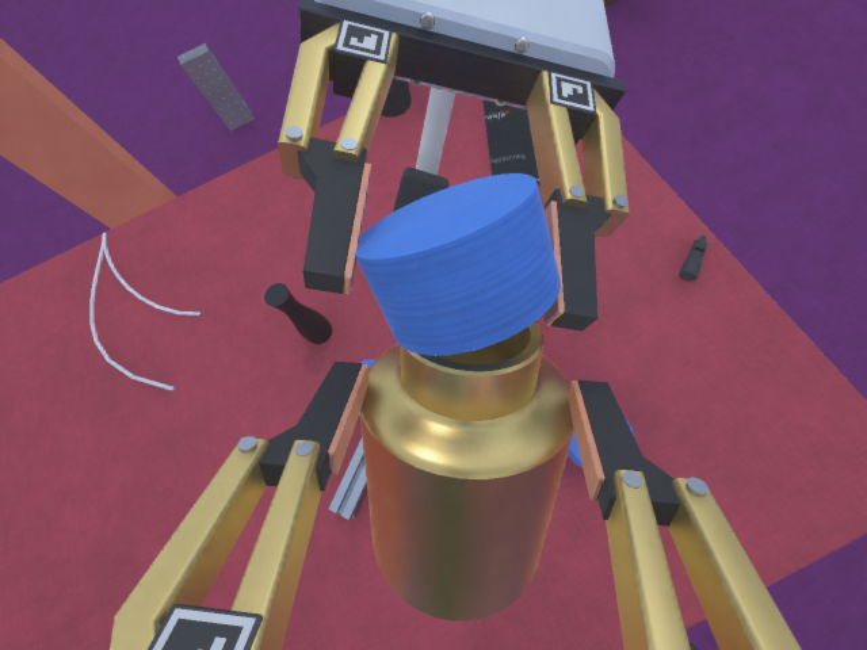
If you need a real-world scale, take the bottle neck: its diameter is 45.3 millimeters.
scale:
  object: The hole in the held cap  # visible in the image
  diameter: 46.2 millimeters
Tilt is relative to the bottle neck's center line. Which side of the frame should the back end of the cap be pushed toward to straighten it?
Right
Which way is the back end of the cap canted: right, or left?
It's canted left.
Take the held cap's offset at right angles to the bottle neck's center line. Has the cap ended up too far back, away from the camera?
No
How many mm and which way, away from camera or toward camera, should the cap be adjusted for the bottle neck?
3.4 mm away from the camera.
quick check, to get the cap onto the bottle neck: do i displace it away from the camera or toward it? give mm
away from the camera, 3.4 mm
